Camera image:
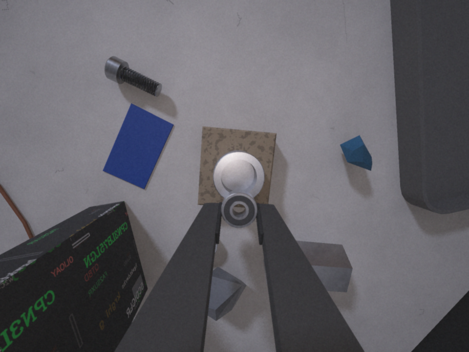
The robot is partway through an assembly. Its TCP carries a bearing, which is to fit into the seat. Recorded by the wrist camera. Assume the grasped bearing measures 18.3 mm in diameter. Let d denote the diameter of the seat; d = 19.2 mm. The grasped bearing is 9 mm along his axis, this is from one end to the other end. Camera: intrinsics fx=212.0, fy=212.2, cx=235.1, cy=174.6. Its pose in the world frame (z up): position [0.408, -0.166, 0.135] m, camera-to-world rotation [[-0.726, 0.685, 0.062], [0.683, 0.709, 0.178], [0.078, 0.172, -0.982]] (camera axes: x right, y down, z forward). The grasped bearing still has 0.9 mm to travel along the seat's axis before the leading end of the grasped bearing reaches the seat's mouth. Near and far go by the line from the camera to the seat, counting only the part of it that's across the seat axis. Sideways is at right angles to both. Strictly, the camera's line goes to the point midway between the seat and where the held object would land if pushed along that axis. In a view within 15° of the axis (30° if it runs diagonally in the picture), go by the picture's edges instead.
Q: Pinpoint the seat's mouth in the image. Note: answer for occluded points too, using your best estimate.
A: [239, 177]
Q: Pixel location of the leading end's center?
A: [239, 206]
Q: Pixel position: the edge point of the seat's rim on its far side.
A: [245, 193]
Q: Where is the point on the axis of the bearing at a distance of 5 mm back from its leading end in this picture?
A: [239, 208]
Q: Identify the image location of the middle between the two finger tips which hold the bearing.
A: [238, 207]
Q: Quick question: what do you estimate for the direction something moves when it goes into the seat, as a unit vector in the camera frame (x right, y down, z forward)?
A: [-0.08, -0.17, 0.98]
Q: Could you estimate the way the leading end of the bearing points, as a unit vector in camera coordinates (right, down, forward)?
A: [0.00, -0.12, 0.99]
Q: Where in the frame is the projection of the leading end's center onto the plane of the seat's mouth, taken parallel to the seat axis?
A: [238, 205]
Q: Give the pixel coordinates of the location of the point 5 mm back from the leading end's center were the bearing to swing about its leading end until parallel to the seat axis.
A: [239, 209]
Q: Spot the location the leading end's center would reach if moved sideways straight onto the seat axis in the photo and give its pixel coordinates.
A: [239, 177]
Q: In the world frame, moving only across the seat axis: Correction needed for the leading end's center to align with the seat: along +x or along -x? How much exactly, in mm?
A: -x, 10.7 mm
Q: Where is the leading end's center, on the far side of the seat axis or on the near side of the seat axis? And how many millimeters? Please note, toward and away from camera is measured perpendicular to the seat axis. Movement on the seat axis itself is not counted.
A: far side, 14.5 mm
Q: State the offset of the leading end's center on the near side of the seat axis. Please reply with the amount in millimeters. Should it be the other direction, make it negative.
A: -14.5
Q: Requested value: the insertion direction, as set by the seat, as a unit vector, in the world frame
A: [0.00, 0.00, -1.00]
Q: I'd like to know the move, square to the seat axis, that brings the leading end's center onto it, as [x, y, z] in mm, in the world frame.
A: [-10.7, -11.2, 0.0]
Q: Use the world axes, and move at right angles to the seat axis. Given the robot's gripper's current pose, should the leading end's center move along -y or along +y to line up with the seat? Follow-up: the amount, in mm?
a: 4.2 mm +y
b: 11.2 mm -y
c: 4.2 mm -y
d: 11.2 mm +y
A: b
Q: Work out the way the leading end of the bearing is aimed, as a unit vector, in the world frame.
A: [-0.02, 0.09, -1.00]
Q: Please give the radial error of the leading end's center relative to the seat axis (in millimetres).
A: 15.4 mm
